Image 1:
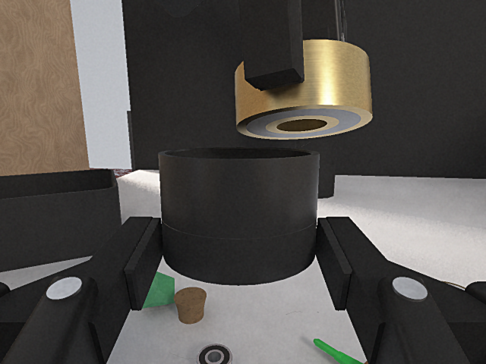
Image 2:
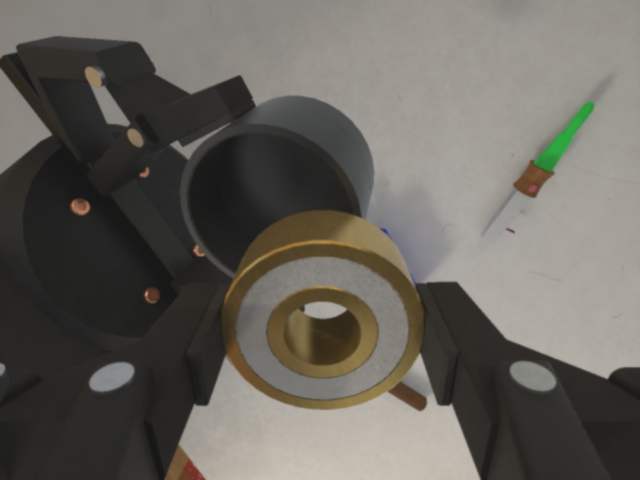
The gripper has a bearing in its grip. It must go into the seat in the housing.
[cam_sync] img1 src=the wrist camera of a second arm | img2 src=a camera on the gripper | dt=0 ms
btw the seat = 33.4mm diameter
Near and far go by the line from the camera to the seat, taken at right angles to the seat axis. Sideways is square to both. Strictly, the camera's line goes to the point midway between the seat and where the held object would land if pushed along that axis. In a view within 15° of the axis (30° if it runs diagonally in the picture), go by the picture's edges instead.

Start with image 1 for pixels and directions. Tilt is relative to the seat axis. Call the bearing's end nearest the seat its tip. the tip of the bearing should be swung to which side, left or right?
left

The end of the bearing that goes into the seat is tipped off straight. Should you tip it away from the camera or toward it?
away

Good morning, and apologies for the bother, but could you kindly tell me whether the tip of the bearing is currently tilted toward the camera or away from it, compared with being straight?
Toward

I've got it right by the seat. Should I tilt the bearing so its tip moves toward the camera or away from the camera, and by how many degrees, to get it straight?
Tip away from the camera, 14°

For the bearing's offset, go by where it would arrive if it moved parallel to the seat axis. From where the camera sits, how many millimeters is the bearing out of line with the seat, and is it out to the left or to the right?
15 mm, to the right

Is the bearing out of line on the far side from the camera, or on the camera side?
On the far side from the camera, 7 mm.

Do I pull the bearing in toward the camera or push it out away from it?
Pull it in toward the camera, 7 mm.

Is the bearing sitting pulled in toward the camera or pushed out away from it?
Pushed out away from the camera, 7 mm.
